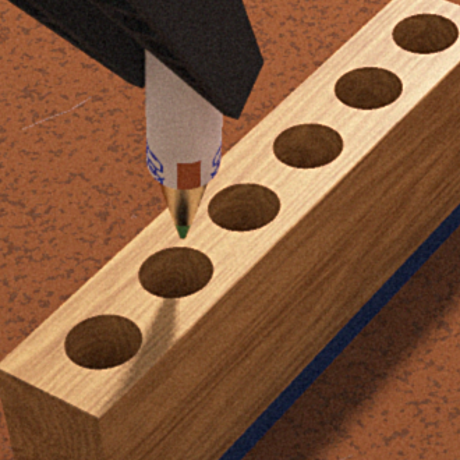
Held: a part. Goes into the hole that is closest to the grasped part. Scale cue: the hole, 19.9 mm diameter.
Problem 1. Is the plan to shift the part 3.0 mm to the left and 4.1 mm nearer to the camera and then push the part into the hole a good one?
Not yet. Tilt the part's top 5° to the left and 15° further from the camera, pivoting on its lower end. Then make that move, and slide it straight in.
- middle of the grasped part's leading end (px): (182, 236)
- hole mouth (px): (175, 272)
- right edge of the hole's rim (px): (213, 267)
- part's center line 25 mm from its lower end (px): (183, 181)
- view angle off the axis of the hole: 47°
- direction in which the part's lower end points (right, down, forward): [-0.10, 0.56, 0.83]
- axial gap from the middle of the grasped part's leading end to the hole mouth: 8.5 mm
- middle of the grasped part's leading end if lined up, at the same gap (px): (172, 248)
